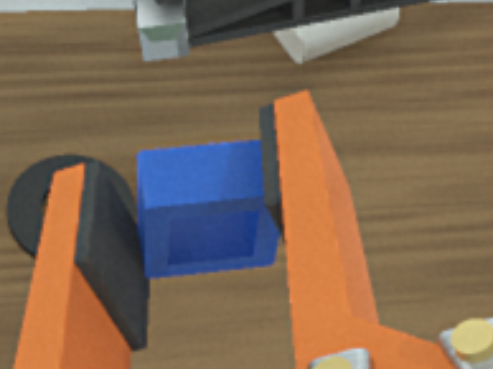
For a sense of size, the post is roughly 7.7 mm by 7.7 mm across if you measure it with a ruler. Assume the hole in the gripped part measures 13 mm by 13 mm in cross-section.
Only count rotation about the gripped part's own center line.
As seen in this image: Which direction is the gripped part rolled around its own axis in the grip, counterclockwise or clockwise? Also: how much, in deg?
Clockwise, 24°
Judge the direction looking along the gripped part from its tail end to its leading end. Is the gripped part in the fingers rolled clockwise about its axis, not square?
Yes
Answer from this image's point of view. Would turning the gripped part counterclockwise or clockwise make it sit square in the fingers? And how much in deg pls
Counterclockwise, 24°
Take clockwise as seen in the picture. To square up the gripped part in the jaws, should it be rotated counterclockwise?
Yes
